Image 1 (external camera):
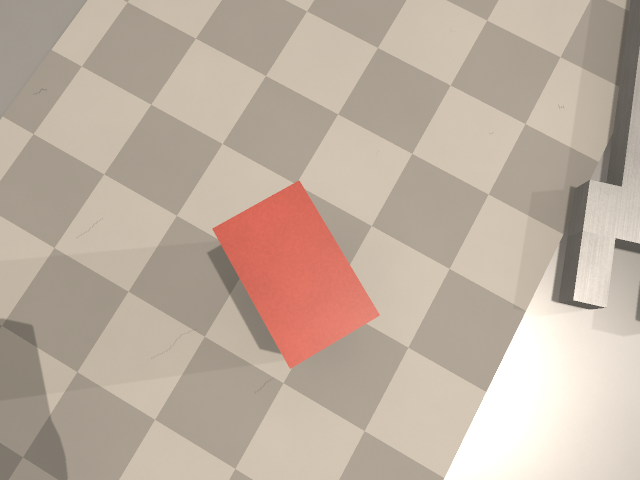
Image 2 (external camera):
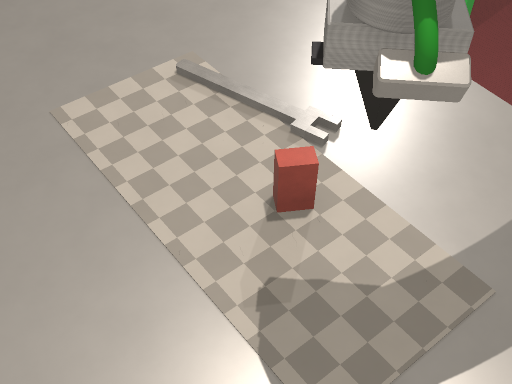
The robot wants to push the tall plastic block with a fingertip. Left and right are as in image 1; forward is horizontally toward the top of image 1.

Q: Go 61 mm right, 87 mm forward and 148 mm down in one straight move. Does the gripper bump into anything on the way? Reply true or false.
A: true
